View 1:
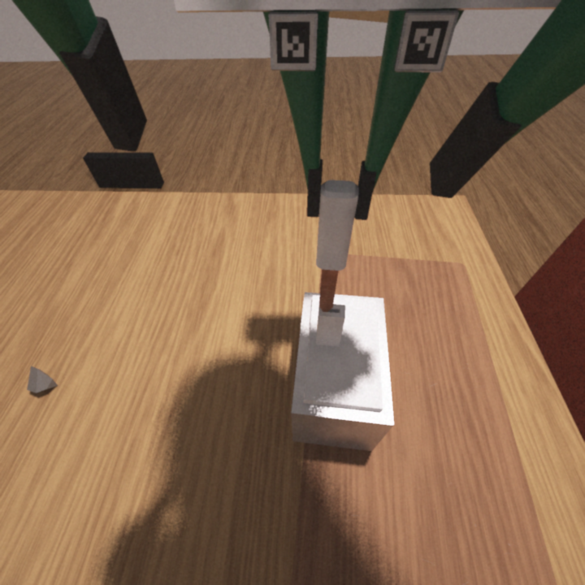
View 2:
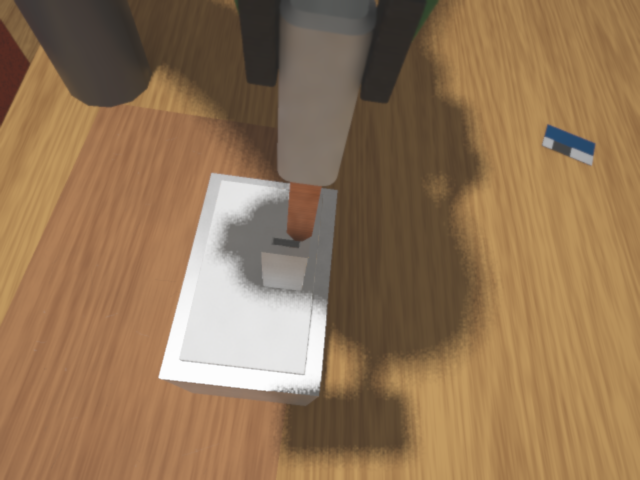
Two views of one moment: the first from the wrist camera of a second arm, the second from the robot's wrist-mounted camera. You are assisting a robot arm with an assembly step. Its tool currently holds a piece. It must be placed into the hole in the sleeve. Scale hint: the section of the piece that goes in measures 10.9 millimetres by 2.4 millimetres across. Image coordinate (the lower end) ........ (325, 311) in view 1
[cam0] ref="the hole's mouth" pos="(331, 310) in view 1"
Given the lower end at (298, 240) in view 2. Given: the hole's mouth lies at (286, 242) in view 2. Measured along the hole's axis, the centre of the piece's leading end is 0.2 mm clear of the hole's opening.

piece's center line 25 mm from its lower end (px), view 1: (327, 291)
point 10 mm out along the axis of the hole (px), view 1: (333, 302)
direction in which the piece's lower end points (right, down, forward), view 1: [0.03, 0.62, 0.78]
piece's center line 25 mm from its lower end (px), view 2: (302, 213)
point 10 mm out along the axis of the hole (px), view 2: (287, 232)
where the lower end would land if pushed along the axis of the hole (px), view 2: (298, 240)
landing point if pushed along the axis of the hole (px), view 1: (325, 311)
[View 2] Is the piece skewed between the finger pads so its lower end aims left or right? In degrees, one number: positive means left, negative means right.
0
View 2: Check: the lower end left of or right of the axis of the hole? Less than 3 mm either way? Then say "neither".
right
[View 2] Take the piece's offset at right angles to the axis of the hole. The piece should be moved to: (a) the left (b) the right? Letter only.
a
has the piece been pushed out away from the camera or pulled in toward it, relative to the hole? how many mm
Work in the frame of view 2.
pushed out away from the camera, 1.6 mm
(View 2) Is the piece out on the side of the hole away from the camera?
Yes
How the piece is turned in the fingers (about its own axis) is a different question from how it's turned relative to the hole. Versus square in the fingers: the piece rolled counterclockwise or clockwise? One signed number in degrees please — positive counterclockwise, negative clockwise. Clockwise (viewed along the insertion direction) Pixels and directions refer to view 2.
0
